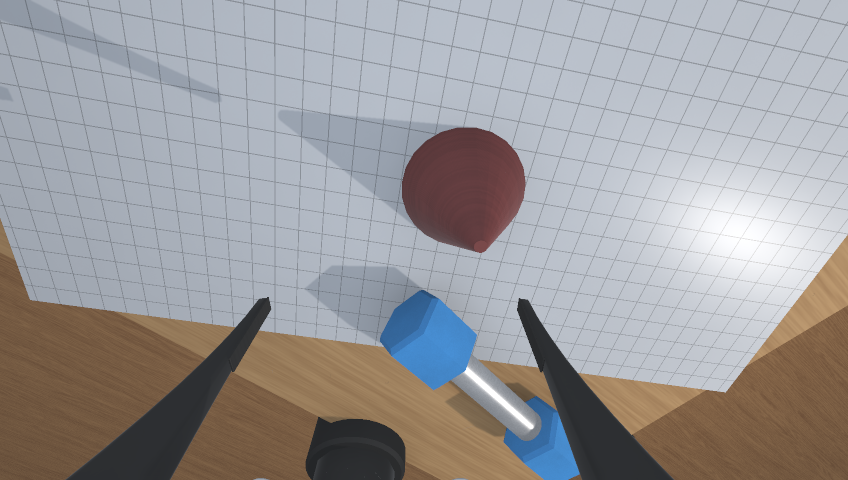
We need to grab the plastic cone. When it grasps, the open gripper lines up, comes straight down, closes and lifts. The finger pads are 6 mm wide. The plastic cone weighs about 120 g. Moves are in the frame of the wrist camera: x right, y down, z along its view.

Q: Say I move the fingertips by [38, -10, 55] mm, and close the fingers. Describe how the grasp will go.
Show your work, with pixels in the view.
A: Open fingertips: [384, 266] and [562, 267]
Their height above the table: 53 mm
Way in: clear.
Between the pads: nothing. They close 8 mm to the side of it.
Answer: The fingers miss it, and close on air.

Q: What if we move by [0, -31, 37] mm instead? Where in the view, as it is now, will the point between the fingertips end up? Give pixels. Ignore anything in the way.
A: [400, 227]

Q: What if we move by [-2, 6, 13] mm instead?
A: [391, 313]

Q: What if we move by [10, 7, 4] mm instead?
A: [421, 320]

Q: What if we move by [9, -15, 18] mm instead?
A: [418, 262]

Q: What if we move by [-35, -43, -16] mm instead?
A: [288, 186]

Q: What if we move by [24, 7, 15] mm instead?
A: [453, 312]

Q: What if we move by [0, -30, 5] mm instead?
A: [395, 226]

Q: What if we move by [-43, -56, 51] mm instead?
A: [319, 179]
